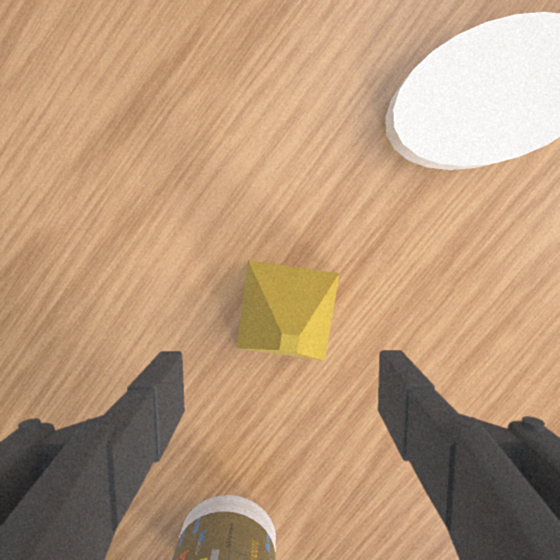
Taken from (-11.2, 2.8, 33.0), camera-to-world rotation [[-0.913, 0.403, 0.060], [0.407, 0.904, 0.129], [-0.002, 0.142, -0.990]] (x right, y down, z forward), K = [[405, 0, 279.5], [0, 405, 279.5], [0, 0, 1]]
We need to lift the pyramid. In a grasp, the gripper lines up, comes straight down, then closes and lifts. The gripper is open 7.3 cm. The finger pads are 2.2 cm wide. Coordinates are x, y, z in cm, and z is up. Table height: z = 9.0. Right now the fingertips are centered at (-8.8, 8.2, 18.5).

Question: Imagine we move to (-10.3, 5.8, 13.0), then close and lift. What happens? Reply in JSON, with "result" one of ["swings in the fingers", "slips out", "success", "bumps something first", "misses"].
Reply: {"result": "slips out"}

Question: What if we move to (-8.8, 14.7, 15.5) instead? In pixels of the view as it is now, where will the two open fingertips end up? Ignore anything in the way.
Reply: (259, 477) and (414, 476)

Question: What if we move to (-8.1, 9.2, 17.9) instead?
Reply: (181, 404) and (365, 403)

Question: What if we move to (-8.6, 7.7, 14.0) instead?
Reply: (197, 336) and (347, 336)

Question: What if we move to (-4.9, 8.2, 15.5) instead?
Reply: (122, 389) and (283, 388)

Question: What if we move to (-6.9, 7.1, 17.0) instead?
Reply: (139, 362) and (317, 361)

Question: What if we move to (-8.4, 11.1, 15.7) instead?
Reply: (217, 416) and (377, 415)

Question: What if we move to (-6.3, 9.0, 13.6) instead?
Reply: (169, 375) and (314, 375)

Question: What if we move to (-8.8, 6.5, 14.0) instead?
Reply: (189, 315) and (341, 314)
